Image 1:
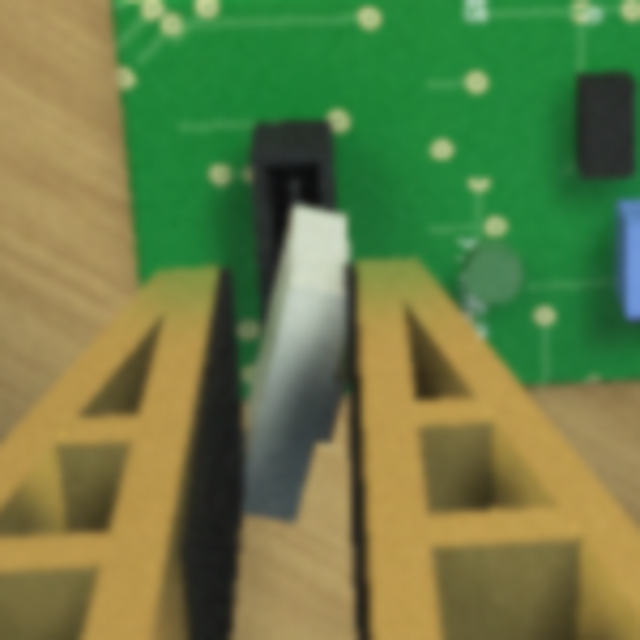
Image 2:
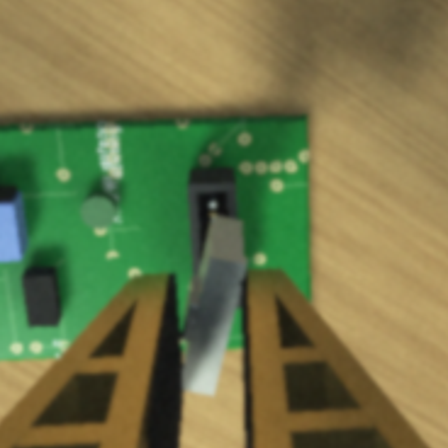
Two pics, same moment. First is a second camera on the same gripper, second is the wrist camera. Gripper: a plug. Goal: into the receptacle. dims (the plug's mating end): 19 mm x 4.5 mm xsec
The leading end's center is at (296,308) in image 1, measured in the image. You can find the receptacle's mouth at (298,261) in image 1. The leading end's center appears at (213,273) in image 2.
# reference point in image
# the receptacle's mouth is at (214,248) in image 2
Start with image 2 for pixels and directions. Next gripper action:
Roll the plug 16° anticlockwise, as seen from its tail end. Then push it straight in.

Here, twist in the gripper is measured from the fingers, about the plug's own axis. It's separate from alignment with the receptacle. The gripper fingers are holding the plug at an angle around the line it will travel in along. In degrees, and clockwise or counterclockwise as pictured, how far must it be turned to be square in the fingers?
16 degrees, counterclockwise

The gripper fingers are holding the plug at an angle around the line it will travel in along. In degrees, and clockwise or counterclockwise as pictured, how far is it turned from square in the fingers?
16 degrees, clockwise
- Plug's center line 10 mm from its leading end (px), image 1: (294,358)
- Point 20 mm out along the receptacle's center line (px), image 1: (294,355)
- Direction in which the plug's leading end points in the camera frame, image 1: [-0.09, -0.39, 0.92]
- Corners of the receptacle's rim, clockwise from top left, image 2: (195,192), (227,191), (233,301), (203,302)
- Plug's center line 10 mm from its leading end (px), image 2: (212,301)
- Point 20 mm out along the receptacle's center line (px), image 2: (213,299)
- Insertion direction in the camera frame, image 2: [-0.09, -0.39, 0.92]
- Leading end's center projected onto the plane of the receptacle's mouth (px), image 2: (214,248)
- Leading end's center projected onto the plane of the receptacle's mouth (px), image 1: (298,261)
